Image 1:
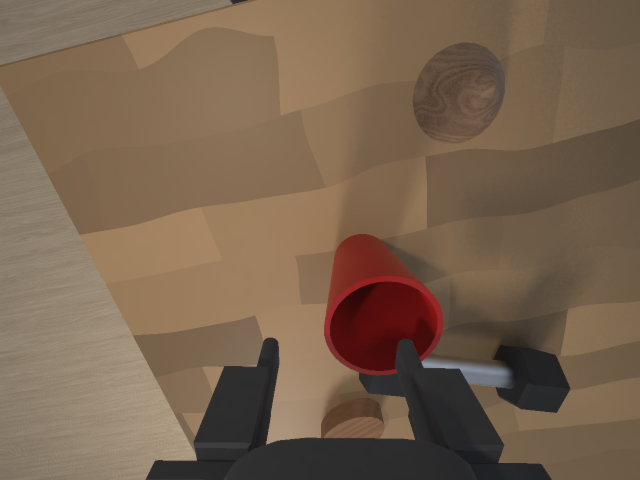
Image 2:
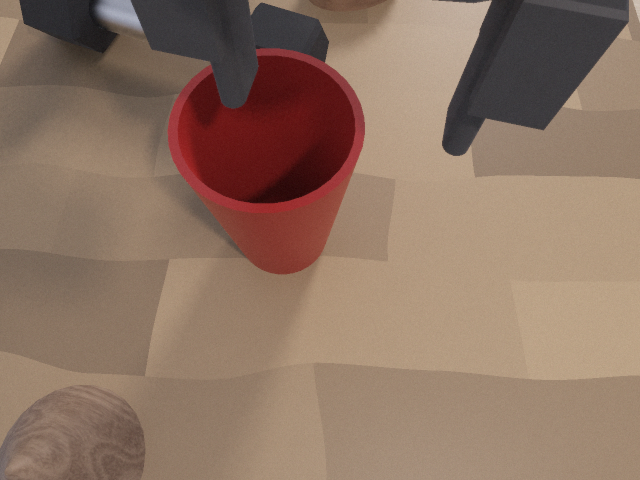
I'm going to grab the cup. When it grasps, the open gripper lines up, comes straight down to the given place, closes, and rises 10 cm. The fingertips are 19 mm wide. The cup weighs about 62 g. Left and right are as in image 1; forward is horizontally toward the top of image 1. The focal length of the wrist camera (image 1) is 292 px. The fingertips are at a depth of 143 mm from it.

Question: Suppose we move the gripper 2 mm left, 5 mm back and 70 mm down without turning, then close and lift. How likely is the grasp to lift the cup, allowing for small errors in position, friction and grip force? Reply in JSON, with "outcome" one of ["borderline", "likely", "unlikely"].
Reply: {"outcome": "likely"}
